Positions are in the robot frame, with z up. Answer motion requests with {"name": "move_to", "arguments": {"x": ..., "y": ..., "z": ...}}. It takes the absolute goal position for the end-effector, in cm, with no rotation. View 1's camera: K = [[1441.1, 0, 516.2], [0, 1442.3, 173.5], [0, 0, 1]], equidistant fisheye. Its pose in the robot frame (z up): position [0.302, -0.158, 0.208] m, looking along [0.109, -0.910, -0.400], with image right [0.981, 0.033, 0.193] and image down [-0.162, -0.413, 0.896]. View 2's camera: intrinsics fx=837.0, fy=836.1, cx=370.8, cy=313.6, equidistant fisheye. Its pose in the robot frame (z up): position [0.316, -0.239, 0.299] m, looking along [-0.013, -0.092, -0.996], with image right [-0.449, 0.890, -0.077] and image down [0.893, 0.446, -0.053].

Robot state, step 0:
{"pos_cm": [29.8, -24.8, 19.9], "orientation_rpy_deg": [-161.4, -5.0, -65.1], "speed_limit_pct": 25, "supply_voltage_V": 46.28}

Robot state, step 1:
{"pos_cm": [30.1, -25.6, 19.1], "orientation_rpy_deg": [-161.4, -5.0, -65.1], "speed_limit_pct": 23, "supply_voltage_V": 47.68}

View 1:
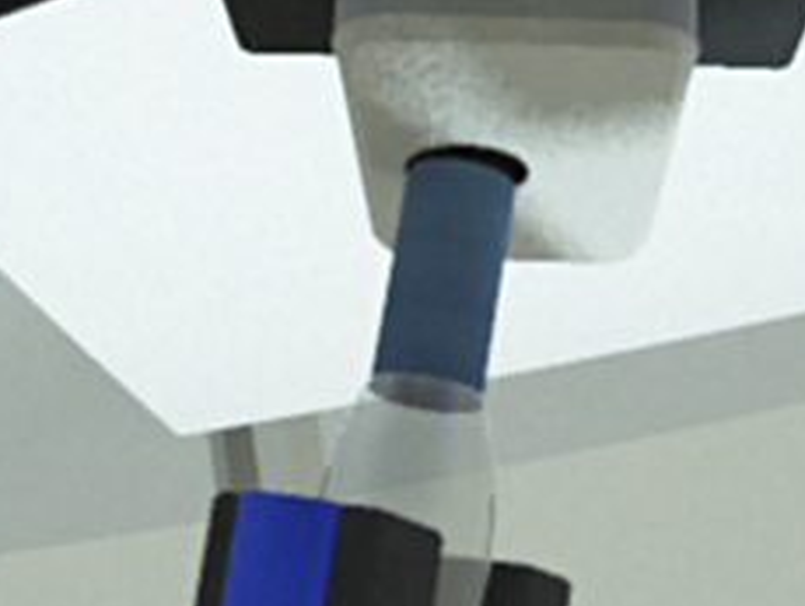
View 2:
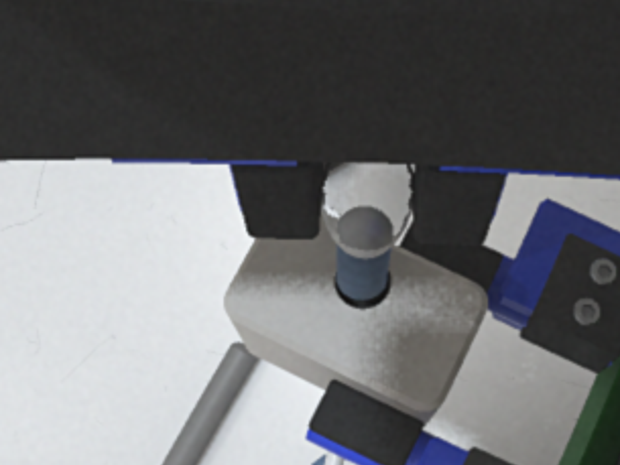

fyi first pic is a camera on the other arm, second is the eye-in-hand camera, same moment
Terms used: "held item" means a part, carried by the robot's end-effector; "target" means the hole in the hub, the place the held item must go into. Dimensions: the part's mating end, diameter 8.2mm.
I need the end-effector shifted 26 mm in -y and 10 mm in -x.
{"name": "move_to", "arguments": {"x": 29.1, "y": -28.2, "z": 19.1}}
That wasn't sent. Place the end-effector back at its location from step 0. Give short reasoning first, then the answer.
Now at [30.1, -25.6, 19.1]
Move by [-0.3, 0.8, 0.8]
x: 30.1 - 0.3 = 29.8
y: -25.6 + 0.8 = -24.8
z: 19.1 + 0.8 = 19.9
=> {"name": "move_to", "arguments": {"x": 29.8, "y": -24.8, "z": 19.9}}
